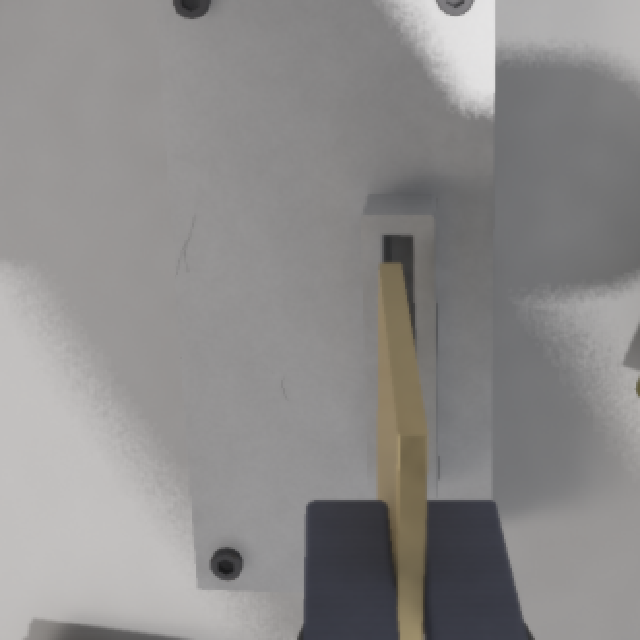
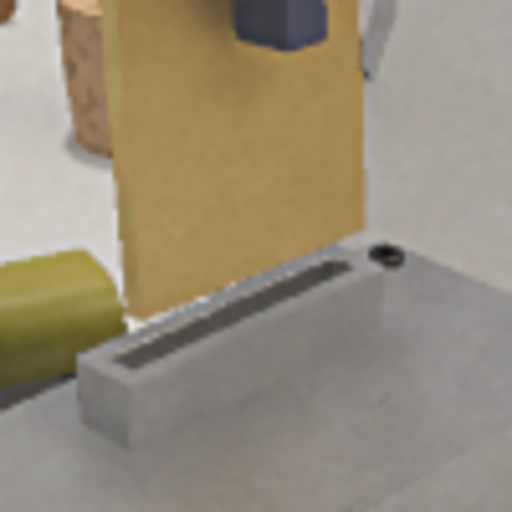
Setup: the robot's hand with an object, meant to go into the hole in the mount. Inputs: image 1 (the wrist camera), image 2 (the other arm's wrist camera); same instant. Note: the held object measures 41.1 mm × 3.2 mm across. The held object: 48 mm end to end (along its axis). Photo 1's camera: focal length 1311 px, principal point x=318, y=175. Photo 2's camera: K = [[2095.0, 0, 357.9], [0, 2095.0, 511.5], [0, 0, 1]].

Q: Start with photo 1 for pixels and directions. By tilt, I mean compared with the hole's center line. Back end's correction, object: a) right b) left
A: b

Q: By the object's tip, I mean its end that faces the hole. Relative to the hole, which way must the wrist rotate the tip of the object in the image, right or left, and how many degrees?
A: Right, 6.0 degrees
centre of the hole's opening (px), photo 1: x=400, y=370
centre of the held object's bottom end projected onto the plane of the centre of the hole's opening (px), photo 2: x=250, y=311
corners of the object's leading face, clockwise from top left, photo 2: x=125, y=316, x=349, y=225, x=366, y=230, x=142, y=323
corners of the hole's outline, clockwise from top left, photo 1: x=382, y=235, x=413, y=235, x=416, y=496, x=387, y=496

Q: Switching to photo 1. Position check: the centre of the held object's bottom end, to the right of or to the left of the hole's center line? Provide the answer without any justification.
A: left

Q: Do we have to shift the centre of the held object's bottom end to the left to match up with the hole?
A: no
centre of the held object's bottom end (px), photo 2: x=251, y=271

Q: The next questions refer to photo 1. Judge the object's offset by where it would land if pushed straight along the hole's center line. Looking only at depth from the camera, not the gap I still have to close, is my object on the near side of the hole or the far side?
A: It's on the far side.
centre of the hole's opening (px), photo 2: x=237, y=310
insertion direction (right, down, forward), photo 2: [-0.04, 0.84, 0.55]
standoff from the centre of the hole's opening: 5.8 mm
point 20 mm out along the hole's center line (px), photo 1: x=392, y=436
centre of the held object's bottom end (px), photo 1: x=388, y=394
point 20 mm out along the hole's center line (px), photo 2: x=239, y=171
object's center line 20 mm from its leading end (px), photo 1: x=396, y=466
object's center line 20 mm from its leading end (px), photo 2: x=243, y=125
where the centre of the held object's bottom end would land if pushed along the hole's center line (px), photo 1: x=391, y=376

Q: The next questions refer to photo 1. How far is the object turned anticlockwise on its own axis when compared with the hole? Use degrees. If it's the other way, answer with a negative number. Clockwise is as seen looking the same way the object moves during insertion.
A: -1.6

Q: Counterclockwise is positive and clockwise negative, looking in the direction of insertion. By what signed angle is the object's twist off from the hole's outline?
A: -1.6°
